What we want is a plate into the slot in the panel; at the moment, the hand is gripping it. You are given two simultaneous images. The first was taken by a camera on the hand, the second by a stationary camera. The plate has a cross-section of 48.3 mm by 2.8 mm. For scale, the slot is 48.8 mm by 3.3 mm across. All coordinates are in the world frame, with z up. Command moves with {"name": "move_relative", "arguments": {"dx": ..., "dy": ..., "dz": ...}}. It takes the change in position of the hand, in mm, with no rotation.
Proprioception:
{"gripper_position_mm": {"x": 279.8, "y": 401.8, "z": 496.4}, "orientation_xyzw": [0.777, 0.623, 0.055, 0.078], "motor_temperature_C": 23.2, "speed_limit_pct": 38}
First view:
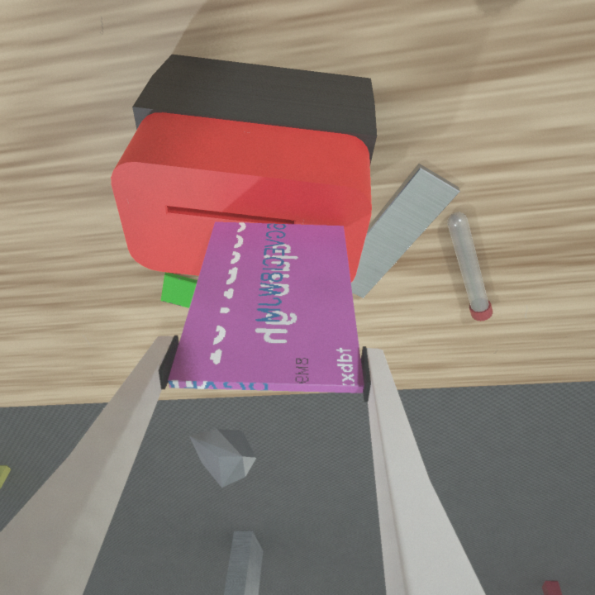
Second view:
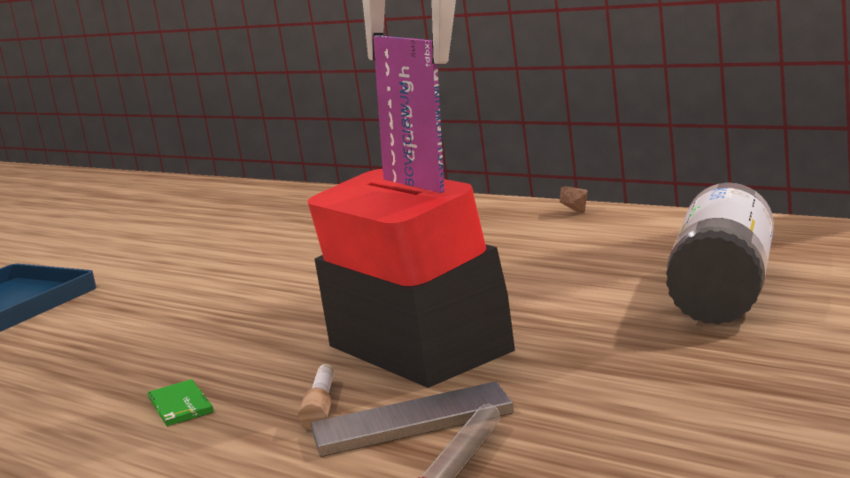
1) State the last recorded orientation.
[0.777, 0.623, 0.055, 0.078]
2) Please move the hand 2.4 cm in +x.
{"name": "move_relative", "arguments": {"dx": 24.0, "dy": 0.0, "dz": 0.0}}
